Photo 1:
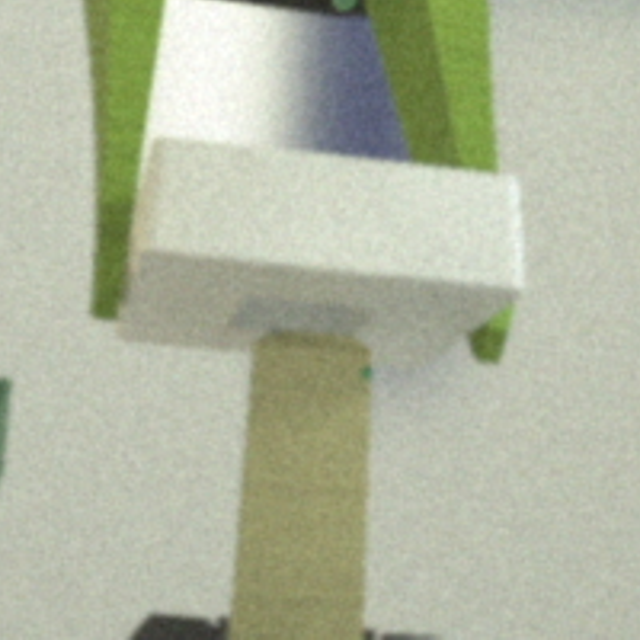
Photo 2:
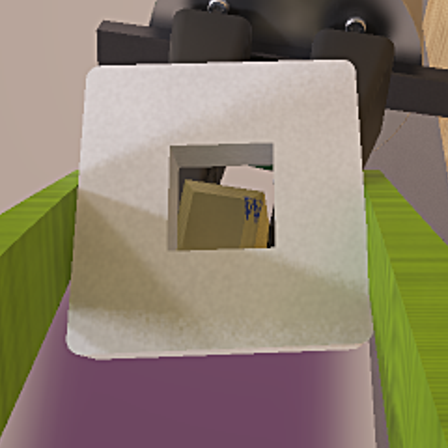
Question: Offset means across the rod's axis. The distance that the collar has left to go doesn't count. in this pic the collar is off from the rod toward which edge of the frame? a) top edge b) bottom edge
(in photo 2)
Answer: a

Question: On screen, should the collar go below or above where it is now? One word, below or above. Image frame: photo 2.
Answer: below

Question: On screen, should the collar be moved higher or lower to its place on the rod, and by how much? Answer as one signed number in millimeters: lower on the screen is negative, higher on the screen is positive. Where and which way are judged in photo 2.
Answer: -1.0 mm

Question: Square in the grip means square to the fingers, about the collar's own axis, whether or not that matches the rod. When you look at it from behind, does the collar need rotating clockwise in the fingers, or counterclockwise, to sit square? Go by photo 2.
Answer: clockwise

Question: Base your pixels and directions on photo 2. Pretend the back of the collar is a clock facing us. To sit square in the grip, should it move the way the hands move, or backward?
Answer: It should move the way the hands move, 2°.

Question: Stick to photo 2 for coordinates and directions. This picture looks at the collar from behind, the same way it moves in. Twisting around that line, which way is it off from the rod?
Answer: Counterclockwise.

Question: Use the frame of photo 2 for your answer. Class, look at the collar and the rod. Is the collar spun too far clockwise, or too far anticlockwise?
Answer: anticlockwise

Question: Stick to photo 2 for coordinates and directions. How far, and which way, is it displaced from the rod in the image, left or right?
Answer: 1.7 mm right

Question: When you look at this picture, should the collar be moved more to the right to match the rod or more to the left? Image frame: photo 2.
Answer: left
